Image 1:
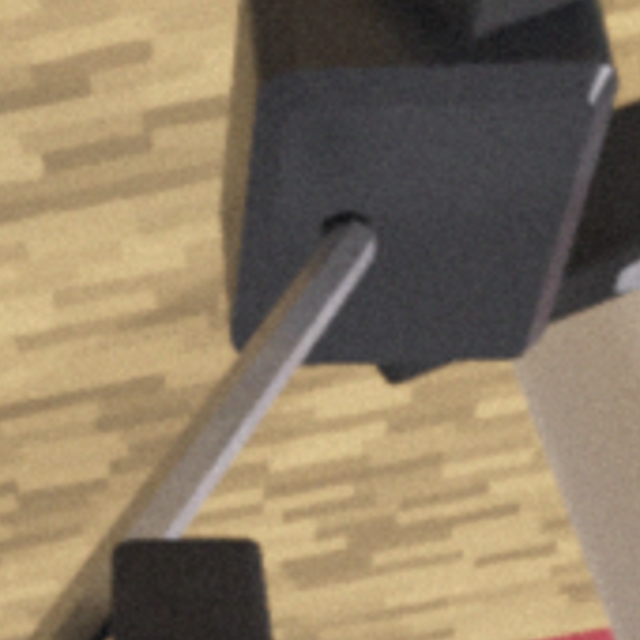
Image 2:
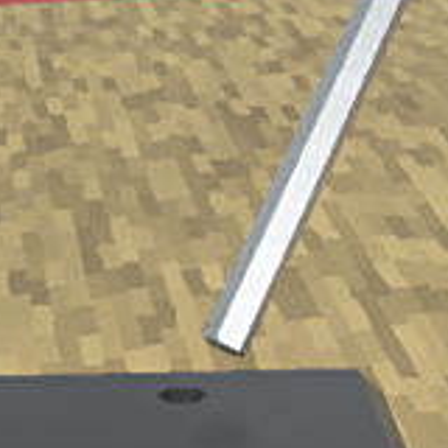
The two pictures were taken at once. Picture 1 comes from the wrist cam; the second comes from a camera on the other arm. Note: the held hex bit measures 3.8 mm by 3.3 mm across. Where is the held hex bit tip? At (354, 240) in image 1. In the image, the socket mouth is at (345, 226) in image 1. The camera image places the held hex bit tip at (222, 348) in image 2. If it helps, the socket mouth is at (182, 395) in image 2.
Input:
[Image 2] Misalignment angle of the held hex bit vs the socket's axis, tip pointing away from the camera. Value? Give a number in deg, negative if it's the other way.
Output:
-28
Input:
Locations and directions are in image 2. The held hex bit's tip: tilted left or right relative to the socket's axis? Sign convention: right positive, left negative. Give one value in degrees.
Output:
-25
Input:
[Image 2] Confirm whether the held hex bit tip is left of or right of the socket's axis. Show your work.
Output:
Tip at (222, 348), socket at (182, 395)
Gap along the axis ≈ 3.8 mm
Pushed straight in, it lands at (223, 394)
Its miss has a component of 40.6 px right
Scale that way ≈ 12.7 px/mm
Offset = 40.6 / 12.7 = 3.2 mm
Answer: right
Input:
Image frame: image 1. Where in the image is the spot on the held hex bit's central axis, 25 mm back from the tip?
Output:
(251, 384)
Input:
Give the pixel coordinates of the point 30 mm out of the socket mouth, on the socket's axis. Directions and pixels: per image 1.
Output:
(387, 562)
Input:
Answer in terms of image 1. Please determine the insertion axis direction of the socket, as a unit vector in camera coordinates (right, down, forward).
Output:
[-0.01, -0.83, 0.56]
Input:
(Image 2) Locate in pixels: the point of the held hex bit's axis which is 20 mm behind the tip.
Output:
(327, 123)
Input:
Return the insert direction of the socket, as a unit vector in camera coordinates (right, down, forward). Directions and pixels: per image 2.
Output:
[0.03, 0.95, 0.31]
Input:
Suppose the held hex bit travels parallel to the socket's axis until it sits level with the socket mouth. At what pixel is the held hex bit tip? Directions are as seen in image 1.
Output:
(349, 201)
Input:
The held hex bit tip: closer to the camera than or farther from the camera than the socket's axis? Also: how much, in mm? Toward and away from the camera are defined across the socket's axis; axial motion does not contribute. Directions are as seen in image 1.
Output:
3.1 mm closer
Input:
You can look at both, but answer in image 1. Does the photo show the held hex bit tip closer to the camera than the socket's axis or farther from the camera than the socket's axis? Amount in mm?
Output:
3.1 mm closer
